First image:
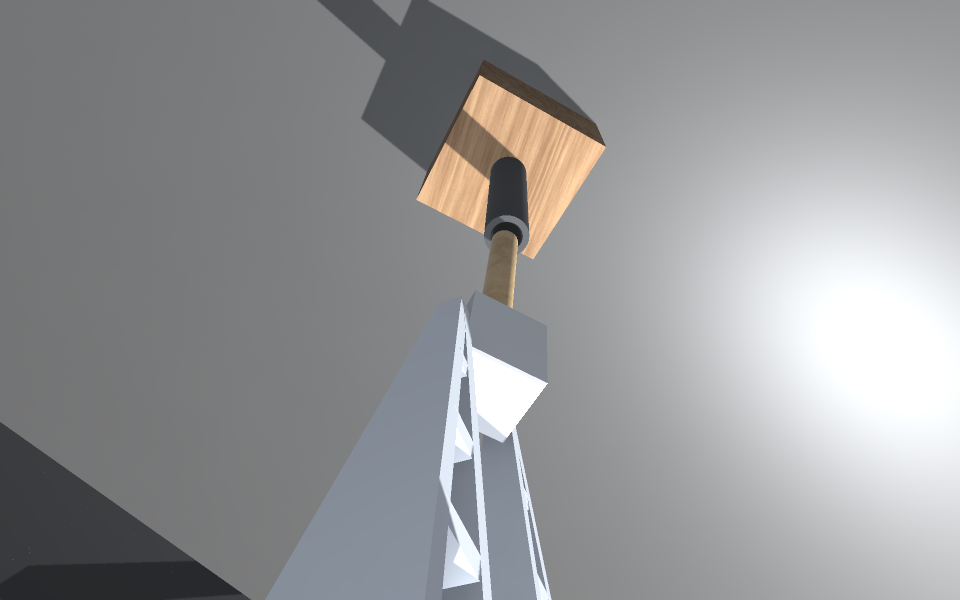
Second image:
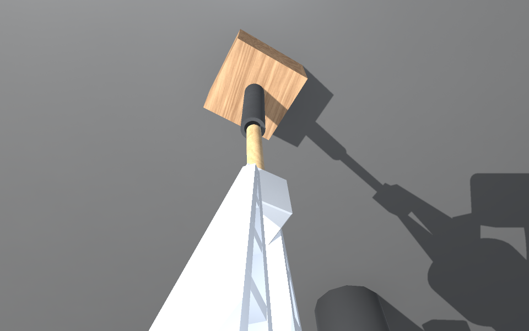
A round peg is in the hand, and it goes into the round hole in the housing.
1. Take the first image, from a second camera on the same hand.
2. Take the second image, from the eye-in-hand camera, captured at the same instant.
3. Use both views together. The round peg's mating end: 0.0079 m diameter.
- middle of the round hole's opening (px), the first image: (506, 236)
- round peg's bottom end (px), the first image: (504, 242)
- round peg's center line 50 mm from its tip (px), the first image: (492, 333)
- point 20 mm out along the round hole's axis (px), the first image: (505, 266)
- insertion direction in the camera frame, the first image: [0.05, -0.50, 0.86]
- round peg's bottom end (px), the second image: (253, 131)
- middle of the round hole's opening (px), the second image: (252, 129)
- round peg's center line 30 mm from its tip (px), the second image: (255, 160)
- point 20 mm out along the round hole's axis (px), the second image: (252, 146)
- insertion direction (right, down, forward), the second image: [-0.01, -0.52, 0.85]
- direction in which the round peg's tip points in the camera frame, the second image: [-0.05, -0.53, 0.85]
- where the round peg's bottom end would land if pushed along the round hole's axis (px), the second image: (253, 128)
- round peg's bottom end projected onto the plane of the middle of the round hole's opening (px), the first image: (504, 237)

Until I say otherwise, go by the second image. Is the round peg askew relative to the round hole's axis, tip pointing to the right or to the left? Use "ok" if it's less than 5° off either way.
ok

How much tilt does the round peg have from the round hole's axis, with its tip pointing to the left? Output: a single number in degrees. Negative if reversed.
2

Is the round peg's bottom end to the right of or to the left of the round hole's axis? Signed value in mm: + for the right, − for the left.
0.5

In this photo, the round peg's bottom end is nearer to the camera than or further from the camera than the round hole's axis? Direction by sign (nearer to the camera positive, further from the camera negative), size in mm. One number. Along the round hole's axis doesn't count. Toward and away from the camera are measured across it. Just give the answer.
0.4

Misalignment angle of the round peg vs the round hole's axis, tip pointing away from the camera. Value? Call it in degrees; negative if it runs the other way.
-1
